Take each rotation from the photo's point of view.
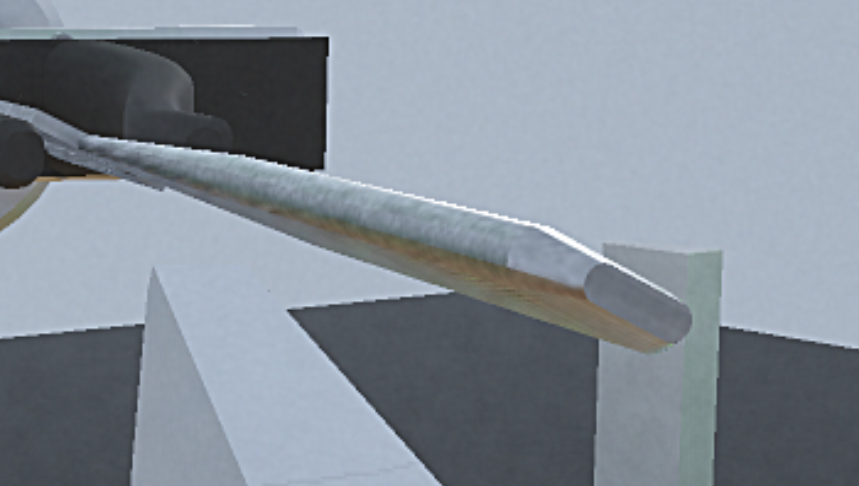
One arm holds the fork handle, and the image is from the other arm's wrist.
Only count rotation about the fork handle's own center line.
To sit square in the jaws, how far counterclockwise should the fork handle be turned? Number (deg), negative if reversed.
27

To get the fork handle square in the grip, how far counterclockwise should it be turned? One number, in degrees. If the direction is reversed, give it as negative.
27
